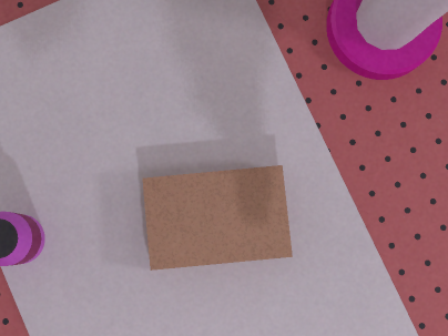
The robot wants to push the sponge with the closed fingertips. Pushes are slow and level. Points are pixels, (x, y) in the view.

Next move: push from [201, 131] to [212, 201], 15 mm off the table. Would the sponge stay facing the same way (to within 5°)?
Yes.

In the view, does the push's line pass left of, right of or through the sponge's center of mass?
Through it

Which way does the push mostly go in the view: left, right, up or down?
down
